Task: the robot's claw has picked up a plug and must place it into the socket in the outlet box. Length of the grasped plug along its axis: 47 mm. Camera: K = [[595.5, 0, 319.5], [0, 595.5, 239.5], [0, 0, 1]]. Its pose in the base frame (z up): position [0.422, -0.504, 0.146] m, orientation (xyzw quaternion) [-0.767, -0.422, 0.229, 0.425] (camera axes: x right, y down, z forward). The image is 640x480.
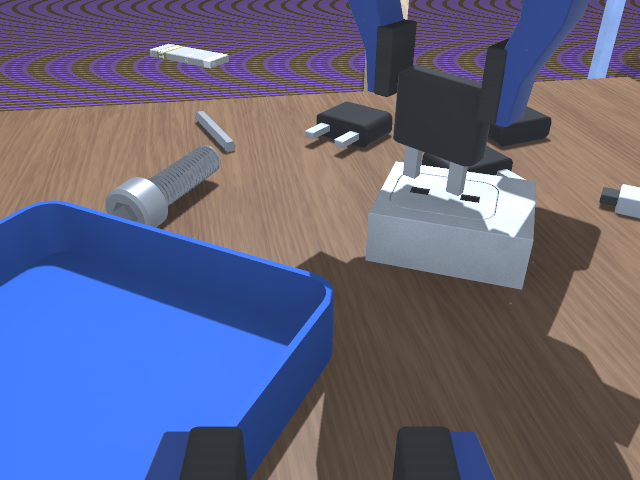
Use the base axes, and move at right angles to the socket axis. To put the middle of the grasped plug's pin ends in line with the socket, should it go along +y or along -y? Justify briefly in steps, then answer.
Move right ≈ 5.9 mm, along [0.71, 0.70, 0.00]
Move farther from the camera ≈ -0.7 mm, along [-0.70, 0.71, 0.00]
y: 5.9 × 0.7 + -0.7 × 0.71 = 3.6 mm
Answer: +y

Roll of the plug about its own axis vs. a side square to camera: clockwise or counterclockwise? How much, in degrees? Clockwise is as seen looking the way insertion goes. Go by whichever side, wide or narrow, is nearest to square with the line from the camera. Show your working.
Across its lower end, its midline runs from x=405, y=173 to x=460, y=195
Square to the camera, that would run from x=400, y=180 to x=465, y=187
So it's rolled about 27° clockwise
Answer: 27° clockwise

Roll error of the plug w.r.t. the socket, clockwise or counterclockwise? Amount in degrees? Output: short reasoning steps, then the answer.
Across its lower end, its midline runs from x=405, y=173 to x=460, y=195
Matched to the socket, that would run from x=400, y=178 to x=464, y=189
So it's rolled about 22° clockwise
Answer: 22° clockwise

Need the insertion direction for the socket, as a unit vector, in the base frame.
[0.00, 0.00, -1.00]

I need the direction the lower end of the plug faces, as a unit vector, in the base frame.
[-0.06, 0.04, -1.00]

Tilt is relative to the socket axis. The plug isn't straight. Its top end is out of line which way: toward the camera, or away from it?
toward

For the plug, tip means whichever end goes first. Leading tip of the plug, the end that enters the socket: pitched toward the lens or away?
Away

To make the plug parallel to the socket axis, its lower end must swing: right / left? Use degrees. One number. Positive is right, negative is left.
1

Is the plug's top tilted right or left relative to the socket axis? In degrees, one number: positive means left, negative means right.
-1
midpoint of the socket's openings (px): x=444, y=194
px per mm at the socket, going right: 2.3
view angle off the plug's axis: 59°
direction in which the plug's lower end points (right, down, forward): [0.00, 0.80, 0.60]
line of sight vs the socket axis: 63°

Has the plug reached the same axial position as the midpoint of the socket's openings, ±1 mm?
no
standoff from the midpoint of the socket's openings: 4.1 mm
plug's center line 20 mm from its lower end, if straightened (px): x=437, y=141
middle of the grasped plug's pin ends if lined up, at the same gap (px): x=445, y=186
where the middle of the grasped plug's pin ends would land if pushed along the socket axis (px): x=431, y=192
